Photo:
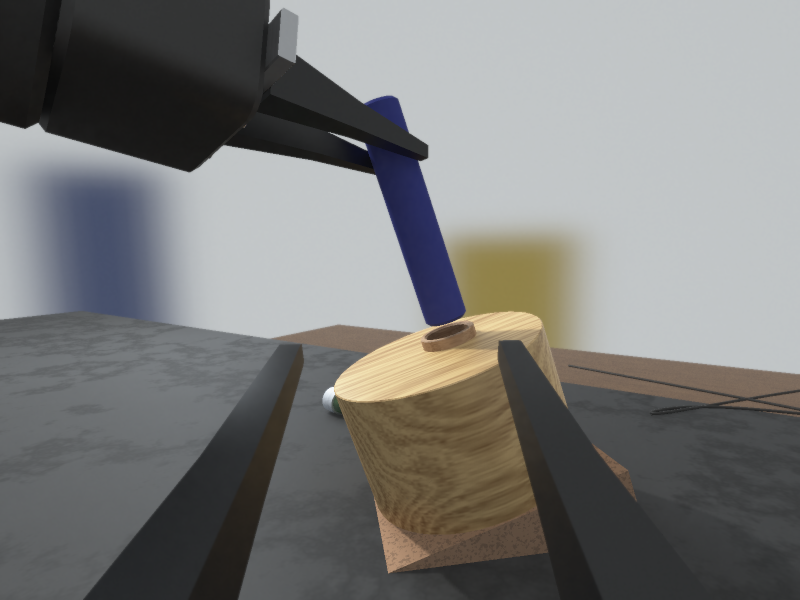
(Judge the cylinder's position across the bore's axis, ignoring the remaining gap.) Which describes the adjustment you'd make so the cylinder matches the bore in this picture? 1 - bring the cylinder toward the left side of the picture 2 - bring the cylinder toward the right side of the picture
1
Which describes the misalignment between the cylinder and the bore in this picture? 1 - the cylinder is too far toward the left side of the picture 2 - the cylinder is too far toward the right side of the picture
2
